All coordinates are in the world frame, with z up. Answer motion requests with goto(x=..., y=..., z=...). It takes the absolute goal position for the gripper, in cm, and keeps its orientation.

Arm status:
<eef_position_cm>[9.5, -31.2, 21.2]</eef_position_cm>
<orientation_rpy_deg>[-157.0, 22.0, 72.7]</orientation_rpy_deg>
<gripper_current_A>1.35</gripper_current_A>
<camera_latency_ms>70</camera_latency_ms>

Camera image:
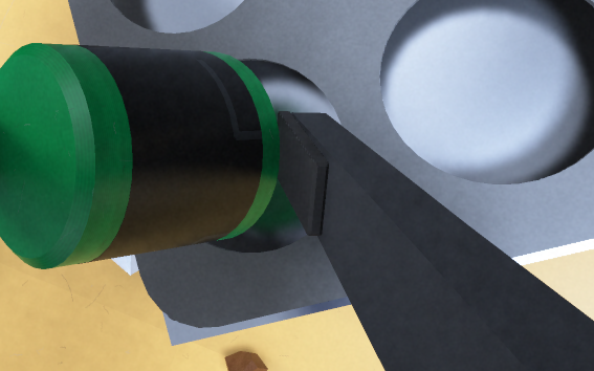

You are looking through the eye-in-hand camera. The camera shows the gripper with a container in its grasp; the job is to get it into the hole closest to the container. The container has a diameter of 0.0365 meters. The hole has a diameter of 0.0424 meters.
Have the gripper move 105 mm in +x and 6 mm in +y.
goto(x=20.0, y=-30.6, z=21.2)
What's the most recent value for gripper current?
1.35 A
